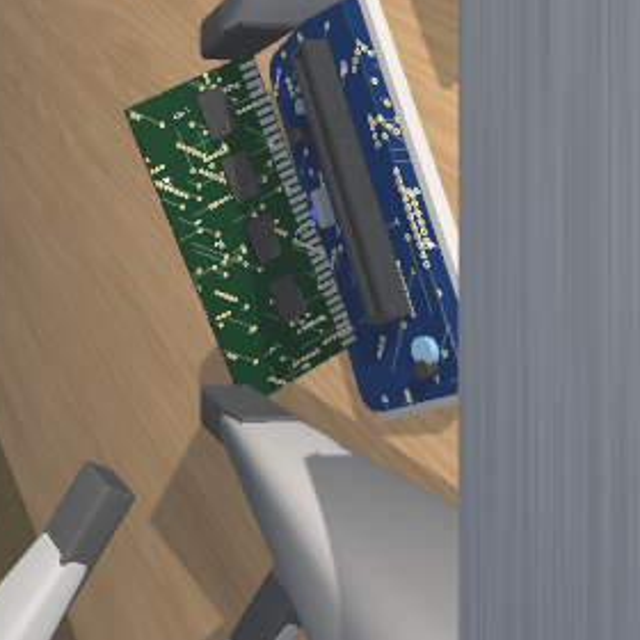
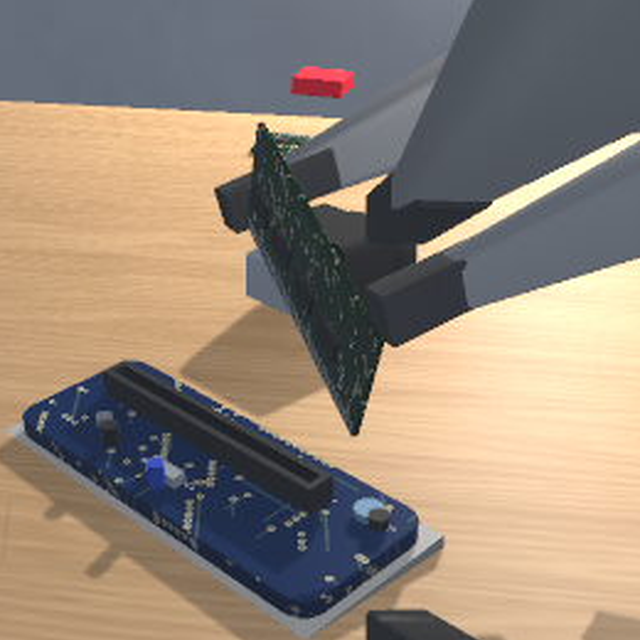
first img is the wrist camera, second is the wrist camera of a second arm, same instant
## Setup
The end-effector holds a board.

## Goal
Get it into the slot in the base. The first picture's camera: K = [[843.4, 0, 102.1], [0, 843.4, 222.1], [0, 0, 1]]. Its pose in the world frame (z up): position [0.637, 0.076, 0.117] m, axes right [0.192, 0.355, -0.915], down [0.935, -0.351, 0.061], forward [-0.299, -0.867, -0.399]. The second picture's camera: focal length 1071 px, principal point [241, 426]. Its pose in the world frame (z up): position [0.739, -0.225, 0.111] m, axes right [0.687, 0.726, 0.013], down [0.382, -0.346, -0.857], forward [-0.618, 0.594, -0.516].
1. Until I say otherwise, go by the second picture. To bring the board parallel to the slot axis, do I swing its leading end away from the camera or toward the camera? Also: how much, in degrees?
toward, 19°
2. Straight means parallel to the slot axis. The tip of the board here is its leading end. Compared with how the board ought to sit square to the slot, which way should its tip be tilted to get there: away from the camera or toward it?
Toward it
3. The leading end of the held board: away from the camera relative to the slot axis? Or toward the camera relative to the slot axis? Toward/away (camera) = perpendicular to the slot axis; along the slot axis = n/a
away
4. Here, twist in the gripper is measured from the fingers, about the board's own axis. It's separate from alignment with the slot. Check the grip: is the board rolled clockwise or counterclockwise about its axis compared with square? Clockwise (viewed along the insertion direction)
clockwise
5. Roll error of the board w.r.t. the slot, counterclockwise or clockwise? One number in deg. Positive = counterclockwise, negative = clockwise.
-24
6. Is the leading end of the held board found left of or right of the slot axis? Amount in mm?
right, 22 mm
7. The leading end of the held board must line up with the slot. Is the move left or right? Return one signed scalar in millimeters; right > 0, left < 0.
-22
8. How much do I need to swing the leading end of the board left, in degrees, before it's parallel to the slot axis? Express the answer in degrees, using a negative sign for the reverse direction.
-7
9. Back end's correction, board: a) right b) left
b
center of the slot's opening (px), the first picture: [334, 177]
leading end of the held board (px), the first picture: [305, 202]
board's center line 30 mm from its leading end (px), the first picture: [188, 263]
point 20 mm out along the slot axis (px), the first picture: [263, 182]
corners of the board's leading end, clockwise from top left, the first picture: [250, 58], [254, 57], [356, 336], [352, 334]
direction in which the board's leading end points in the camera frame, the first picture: [0.86, -0.42, 0.29]
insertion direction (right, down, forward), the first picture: [0.94, -0.09, 0.33]
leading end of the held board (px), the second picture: [297, 322]
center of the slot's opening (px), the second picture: [208, 418]
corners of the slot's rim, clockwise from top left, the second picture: [112, 370], [123, 365], [321, 475], [309, 482]
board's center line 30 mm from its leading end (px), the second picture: [315, 223]
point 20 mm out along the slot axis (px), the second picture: [203, 345]
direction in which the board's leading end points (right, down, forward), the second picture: [-0.08, 0.60, 0.80]
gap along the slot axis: 23 mm
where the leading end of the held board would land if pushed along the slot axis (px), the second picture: [299, 405]
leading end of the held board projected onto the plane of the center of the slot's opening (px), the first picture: [393, 193]
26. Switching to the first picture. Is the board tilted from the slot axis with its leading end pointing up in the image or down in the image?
up
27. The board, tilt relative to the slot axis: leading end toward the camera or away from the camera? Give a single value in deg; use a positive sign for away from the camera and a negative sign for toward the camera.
-1
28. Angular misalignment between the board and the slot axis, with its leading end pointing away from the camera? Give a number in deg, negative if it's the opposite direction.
-1
